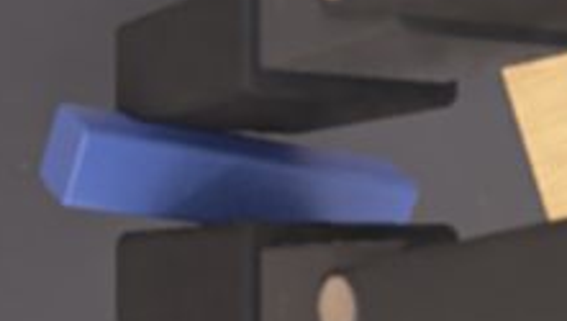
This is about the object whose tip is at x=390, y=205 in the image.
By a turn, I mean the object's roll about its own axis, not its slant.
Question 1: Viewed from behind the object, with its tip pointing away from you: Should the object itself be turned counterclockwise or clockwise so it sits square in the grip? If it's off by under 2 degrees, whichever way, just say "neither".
counterclockwise
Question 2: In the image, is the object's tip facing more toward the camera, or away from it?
away
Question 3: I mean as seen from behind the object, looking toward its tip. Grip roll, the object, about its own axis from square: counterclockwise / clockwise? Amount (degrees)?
27 degrees clockwise
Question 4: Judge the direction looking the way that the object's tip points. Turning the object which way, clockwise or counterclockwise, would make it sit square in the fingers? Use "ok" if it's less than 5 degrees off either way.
counterclockwise
